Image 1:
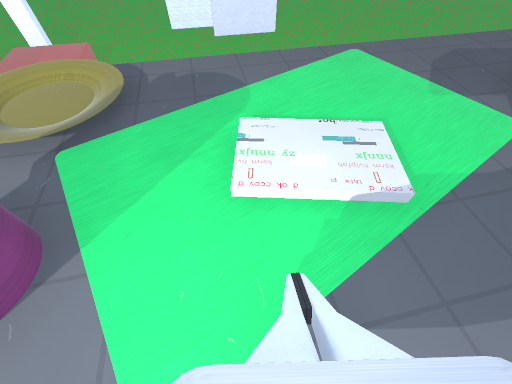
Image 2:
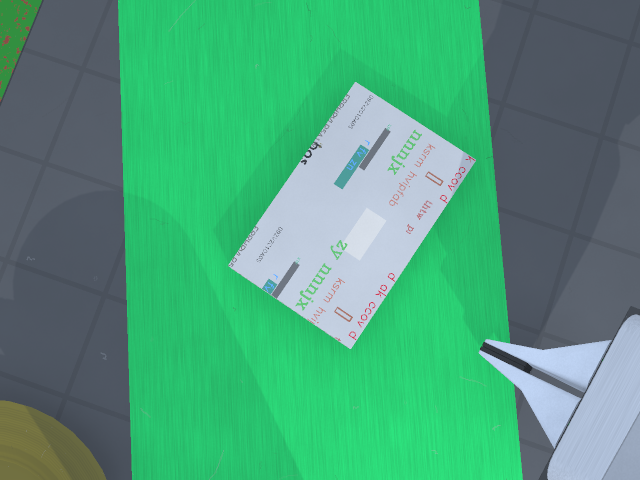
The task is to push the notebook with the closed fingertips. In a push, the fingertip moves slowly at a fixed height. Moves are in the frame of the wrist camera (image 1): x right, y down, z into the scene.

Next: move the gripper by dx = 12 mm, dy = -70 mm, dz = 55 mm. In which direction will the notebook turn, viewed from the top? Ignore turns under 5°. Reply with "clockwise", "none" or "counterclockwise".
clockwise
